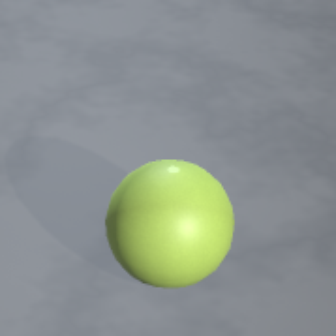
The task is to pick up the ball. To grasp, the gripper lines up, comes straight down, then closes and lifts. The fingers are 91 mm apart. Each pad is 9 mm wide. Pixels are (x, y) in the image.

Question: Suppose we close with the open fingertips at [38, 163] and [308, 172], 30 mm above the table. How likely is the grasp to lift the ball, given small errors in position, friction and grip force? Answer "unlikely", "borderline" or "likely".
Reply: unlikely
